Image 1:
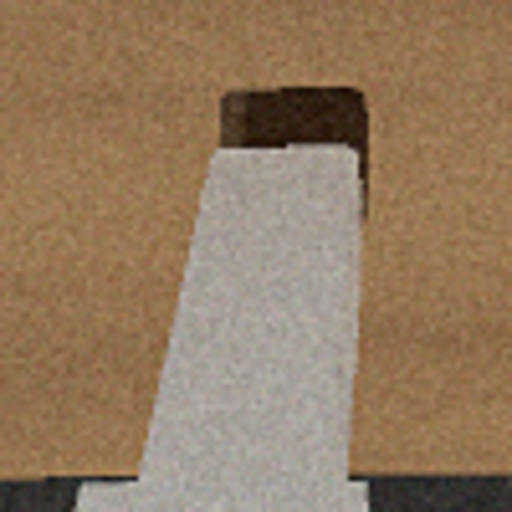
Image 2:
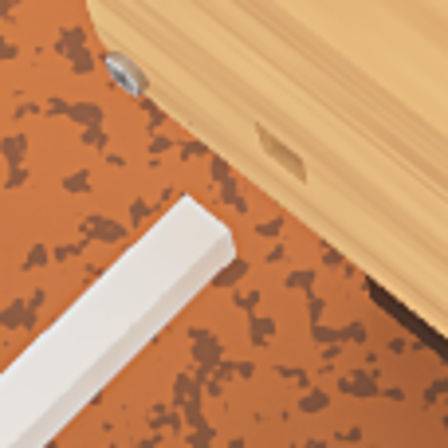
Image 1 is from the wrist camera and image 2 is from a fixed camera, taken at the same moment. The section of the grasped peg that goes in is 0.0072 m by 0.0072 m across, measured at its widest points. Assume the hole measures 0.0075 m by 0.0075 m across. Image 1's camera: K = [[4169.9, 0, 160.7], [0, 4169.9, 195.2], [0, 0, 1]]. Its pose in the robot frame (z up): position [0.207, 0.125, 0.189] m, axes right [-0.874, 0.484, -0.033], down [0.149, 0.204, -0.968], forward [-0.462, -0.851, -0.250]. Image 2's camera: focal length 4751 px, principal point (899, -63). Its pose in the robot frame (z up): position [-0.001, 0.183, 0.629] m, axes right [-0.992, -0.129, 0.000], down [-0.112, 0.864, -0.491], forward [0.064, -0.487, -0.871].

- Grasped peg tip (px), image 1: (286, 219)
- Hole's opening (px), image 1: (294, 159)
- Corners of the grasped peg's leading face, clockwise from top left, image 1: (209, 148), (358, 146), (362, 290), (214, 291)
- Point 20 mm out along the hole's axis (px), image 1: (279, 264)
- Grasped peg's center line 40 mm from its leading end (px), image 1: (247, 483)
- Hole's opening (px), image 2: (282, 154)
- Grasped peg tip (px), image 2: (210, 225)
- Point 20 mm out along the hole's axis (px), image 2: (160, 274)
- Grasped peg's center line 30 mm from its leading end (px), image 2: (24, 408)
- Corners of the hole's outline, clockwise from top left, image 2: (255, 121), (302, 158), (309, 187), (262, 150)
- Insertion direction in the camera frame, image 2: [0.64, -0.67, 0.38]
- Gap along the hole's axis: 12 mm
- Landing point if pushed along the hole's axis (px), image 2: (282, 154)
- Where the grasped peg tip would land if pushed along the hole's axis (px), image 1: (294, 159)
